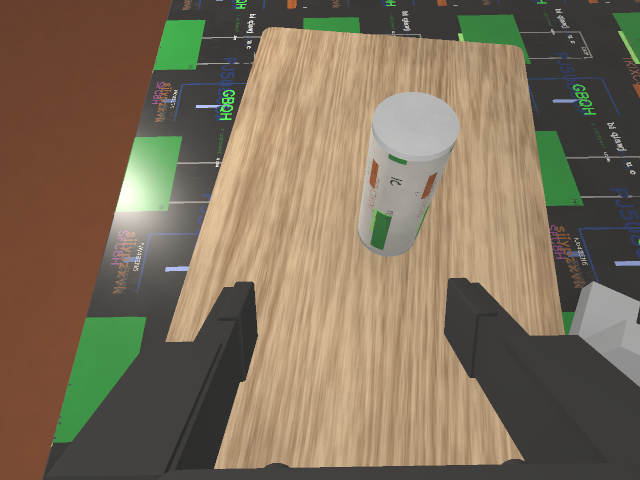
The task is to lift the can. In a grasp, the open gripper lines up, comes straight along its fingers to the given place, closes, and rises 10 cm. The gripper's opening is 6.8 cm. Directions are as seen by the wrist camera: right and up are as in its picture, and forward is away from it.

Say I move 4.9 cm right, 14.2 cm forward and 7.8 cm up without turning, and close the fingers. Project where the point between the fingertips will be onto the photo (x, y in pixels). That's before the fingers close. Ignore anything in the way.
(404, 165)

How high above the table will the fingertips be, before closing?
9.1 cm

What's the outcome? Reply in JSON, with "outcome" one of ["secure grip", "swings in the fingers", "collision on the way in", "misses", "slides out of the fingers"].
{"outcome": "secure grip"}

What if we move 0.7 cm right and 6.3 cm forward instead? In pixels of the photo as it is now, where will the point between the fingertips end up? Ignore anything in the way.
(354, 288)

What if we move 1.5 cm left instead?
(309, 308)

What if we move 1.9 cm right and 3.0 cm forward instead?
(390, 296)

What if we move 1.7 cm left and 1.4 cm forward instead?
(304, 302)

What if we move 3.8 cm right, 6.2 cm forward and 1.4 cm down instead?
(415, 316)

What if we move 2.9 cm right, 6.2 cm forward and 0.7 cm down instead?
(398, 302)
